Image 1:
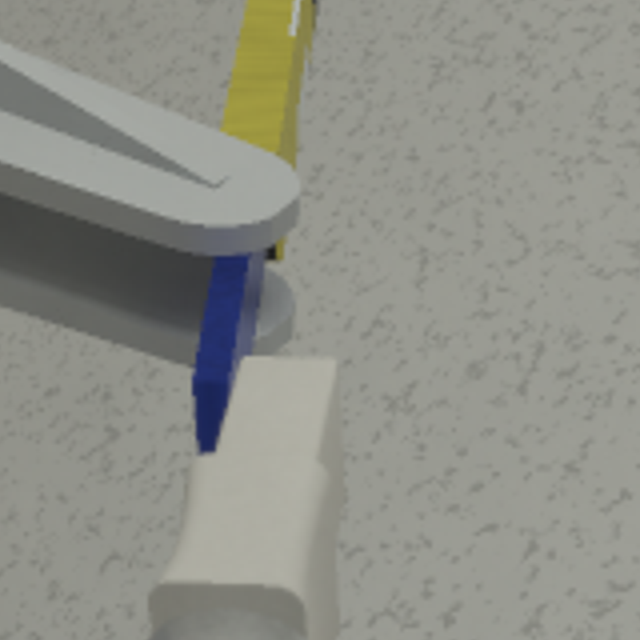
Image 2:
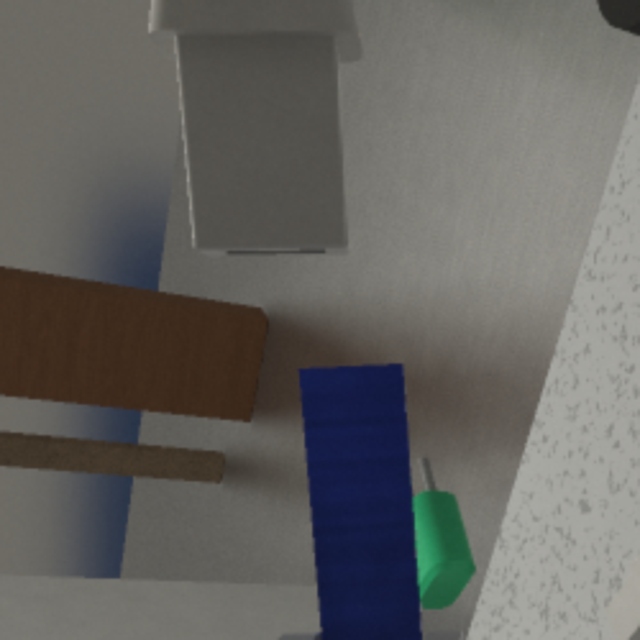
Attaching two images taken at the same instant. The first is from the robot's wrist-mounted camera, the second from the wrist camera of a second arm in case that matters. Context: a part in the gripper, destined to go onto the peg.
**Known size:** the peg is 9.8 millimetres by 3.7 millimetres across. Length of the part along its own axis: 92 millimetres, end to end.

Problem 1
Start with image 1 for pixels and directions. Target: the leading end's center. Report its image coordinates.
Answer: (294, 428)
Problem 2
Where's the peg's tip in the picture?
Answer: (214, 425)
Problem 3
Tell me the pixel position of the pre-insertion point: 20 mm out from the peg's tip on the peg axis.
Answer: (194, 542)
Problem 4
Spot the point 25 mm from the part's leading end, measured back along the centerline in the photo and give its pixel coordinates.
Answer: (255, 597)
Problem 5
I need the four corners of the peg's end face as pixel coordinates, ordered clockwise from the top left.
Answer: (191, 381), (229, 381), (235, 467), (199, 467)
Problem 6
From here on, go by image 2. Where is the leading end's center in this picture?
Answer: (275, 252)
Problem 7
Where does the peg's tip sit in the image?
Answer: (352, 367)
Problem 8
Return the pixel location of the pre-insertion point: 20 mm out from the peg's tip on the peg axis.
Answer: (335, 147)
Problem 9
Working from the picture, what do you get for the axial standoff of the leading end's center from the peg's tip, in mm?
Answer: 12.3 mm
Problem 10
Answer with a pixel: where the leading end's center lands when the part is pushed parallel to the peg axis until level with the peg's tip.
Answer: (286, 375)
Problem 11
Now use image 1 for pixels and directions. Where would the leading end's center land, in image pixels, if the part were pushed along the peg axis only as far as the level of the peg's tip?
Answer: (302, 359)
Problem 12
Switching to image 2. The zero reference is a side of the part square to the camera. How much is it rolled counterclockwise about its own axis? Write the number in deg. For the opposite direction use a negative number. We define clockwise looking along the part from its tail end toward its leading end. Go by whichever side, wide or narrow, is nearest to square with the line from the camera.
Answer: -5.1
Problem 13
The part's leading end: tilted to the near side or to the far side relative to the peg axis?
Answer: far side
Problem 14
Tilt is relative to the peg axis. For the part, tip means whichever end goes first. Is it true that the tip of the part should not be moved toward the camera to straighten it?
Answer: No
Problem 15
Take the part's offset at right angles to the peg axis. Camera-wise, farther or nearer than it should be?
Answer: Farther
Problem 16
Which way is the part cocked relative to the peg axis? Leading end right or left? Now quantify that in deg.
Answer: left, 0.9 deg
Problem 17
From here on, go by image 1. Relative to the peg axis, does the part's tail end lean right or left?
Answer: left
